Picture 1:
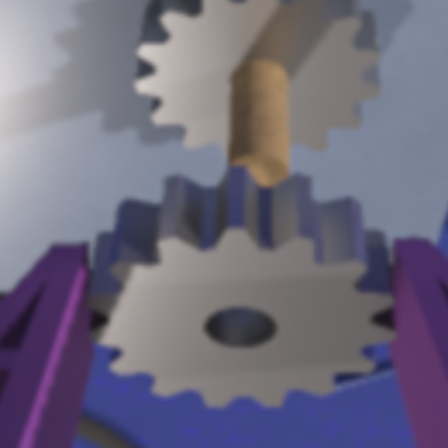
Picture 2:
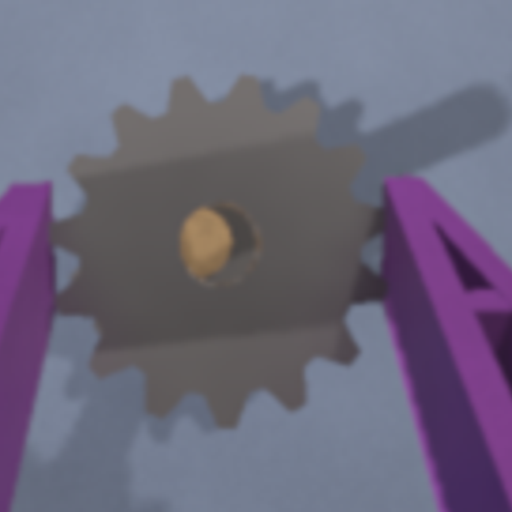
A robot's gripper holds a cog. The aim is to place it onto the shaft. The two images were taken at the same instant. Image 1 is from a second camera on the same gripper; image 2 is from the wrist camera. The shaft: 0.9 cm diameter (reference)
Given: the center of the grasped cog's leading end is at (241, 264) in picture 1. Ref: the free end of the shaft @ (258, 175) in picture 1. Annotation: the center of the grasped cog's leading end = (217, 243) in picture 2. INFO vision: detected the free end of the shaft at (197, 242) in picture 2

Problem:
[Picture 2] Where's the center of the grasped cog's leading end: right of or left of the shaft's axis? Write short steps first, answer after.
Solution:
Leading end at (217, 243), shaft at (197, 242)
Gap along the axis ≈ 15.6 mm
Pushed straight on, it lands at (213, 242)
Its miss has a component of 16.0 px right
Scale that way ≈ 7.35 px/mm
Offset = 16.0 / 7.35 = 2.2 mm
Final answer: right
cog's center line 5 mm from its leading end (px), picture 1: (241, 296)
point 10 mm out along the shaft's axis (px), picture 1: (258, 230)
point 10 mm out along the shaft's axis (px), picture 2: (199, 242)
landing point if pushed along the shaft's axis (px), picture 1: (243, 174)
